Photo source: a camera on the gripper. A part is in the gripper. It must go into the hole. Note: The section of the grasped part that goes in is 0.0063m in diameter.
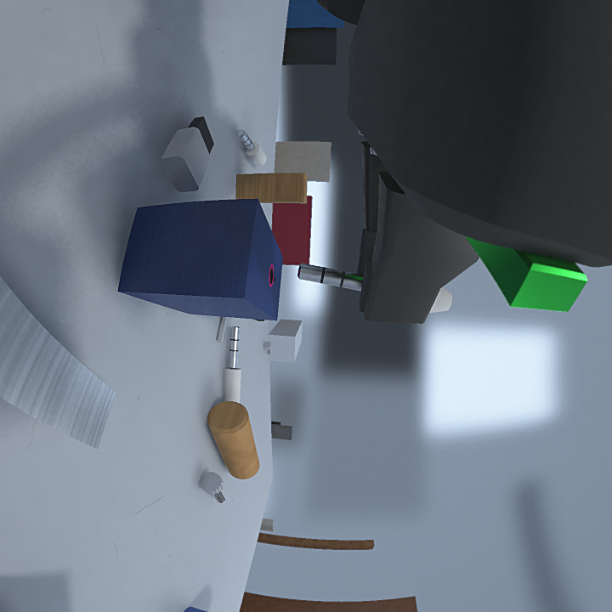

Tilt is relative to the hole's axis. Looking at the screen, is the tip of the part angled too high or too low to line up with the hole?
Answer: Too high
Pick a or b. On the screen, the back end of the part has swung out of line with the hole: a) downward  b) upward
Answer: a
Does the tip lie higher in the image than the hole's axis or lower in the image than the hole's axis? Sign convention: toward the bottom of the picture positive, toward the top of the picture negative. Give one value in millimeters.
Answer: -2
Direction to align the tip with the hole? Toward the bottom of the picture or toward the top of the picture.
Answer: down
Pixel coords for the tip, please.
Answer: (298, 270)
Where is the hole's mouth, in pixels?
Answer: (271, 275)
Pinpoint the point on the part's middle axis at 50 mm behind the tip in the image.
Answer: (421, 295)
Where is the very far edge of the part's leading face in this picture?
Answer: (299, 270)
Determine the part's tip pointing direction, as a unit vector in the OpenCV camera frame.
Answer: [-0.98, -0.19, 0.05]
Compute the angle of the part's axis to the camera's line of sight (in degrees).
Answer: 85°
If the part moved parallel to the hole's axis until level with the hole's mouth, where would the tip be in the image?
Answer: (271, 269)
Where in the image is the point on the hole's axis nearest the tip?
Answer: (298, 276)
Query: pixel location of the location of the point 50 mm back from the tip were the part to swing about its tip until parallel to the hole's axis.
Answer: (424, 279)
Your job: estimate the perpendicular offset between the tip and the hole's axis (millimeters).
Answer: 3 mm
